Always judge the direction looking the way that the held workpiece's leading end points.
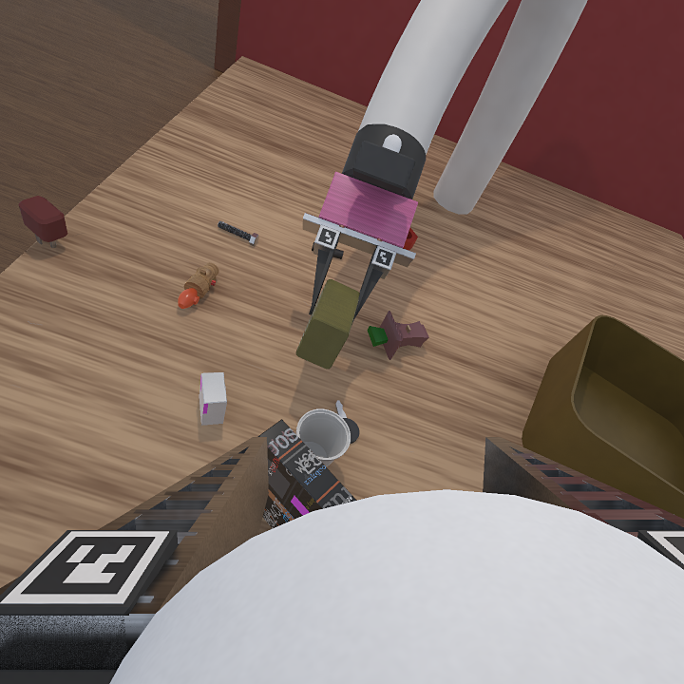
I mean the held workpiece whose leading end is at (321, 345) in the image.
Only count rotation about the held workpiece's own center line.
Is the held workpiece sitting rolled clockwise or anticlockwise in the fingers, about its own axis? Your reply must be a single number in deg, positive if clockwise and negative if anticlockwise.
-6
